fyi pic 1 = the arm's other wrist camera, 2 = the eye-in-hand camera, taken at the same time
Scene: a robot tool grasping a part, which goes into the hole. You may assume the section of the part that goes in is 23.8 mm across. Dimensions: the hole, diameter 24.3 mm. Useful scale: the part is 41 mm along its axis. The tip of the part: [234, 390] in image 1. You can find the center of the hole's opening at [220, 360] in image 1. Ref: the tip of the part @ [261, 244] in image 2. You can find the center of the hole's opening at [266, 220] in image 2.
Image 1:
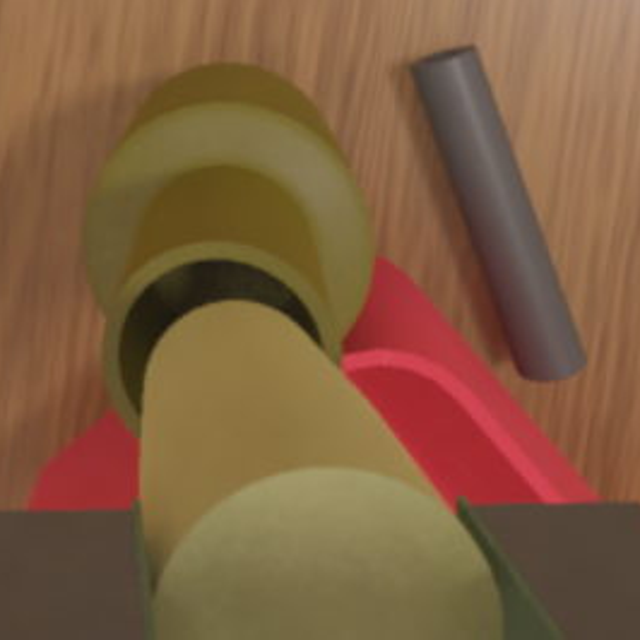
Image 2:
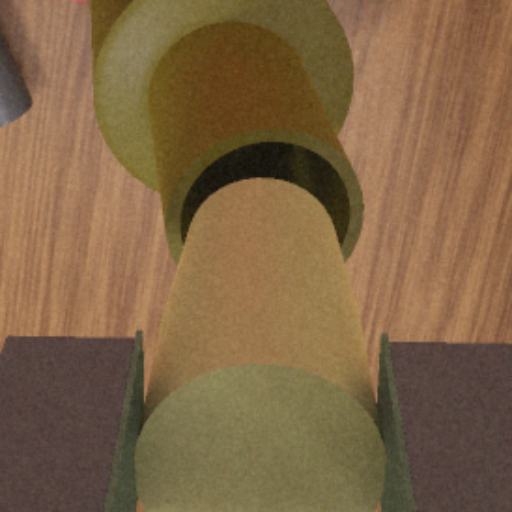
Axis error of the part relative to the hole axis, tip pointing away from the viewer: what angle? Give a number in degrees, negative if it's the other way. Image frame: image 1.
0.6
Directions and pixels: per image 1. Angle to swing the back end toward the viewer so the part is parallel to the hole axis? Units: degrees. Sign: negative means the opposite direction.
-0.6
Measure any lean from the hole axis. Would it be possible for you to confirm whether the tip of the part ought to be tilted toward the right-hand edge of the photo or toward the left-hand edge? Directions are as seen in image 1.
It ought to be tilted toward the right-hand edge.
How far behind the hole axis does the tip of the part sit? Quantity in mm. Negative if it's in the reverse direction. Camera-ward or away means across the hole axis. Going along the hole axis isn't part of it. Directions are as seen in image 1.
0.4
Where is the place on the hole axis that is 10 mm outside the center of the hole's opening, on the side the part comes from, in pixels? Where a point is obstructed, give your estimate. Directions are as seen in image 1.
[218, 397]
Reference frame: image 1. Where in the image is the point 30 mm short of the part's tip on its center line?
[292, 550]
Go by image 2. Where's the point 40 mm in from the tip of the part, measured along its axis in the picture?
[260, 463]
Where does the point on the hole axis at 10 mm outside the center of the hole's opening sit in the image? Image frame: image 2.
[278, 259]
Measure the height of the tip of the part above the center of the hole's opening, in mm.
6.9 mm
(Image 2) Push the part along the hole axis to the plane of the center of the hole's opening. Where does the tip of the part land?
[254, 218]
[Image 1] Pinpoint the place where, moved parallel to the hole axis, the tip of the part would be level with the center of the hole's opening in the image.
[234, 364]
